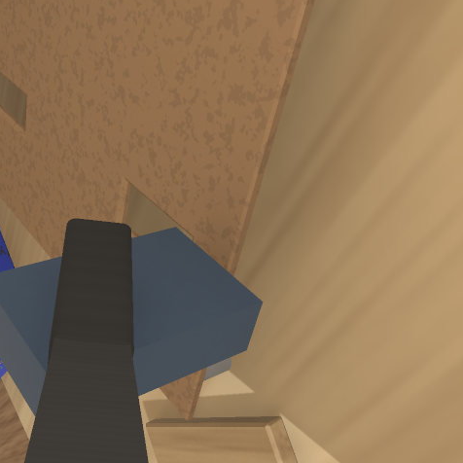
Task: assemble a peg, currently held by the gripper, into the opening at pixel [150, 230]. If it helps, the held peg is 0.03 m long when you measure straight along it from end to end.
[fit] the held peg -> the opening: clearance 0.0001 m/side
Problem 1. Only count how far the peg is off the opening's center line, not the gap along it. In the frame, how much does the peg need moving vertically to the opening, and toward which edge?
11 mm, toward the top edge
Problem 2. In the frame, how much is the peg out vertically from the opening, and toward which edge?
11 mm, toward the bottom edge
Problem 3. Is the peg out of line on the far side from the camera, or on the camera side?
On the camera side, 17 mm.
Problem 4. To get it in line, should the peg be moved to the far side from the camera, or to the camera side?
To the far side from the camera, 17 mm.
